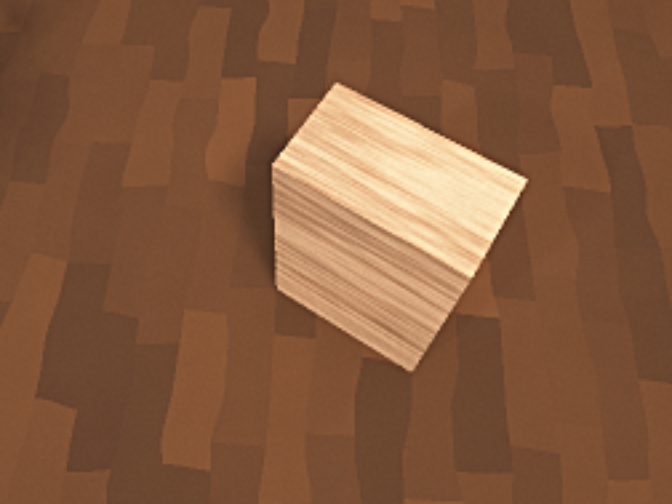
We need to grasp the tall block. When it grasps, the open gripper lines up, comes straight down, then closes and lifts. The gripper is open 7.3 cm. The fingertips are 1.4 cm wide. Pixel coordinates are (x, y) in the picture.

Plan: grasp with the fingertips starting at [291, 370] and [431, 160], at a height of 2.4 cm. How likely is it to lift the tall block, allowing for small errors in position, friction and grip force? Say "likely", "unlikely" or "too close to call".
likely
